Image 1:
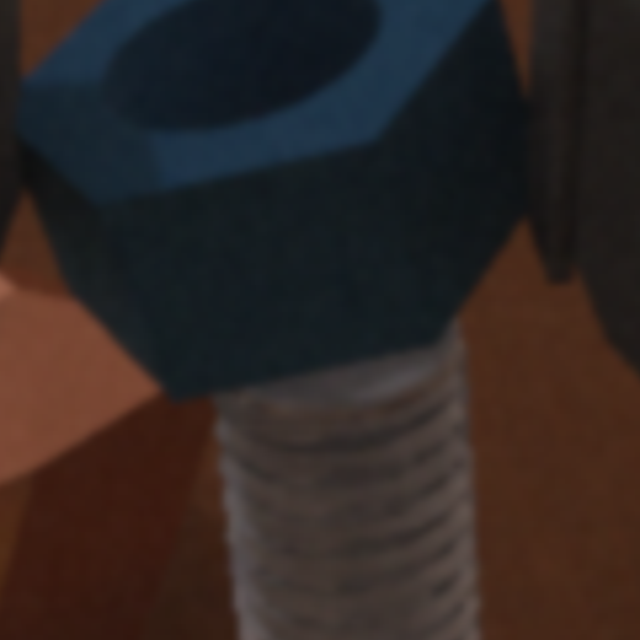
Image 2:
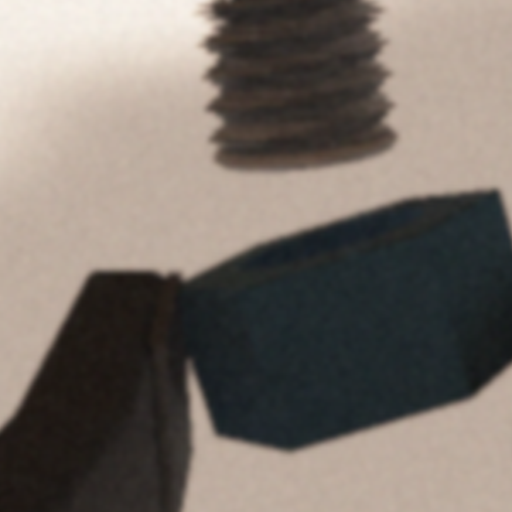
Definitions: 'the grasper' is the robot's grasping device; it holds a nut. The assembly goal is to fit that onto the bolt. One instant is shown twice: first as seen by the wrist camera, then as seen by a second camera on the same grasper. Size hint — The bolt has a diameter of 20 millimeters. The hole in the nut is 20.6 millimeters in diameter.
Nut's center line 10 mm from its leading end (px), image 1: [268, 130]
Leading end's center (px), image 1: [305, 241]
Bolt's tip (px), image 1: [336, 335]
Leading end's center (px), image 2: [331, 238]
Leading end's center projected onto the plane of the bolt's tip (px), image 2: [322, 154]
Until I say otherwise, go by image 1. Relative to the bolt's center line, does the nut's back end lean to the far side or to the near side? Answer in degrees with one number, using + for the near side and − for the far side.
5
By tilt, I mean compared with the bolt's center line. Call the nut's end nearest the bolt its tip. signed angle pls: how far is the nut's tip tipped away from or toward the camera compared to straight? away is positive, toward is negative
+5°
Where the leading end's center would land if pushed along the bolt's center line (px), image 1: [314, 344]
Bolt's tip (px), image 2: [305, 154]
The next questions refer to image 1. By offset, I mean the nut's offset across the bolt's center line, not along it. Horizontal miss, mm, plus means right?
-1.8 mm
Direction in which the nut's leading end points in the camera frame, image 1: [0.27, 0.83, 0.49]
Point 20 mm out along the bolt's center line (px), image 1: [317, 97]
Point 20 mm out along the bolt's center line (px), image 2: [325, 337]
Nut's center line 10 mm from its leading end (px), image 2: [358, 327]
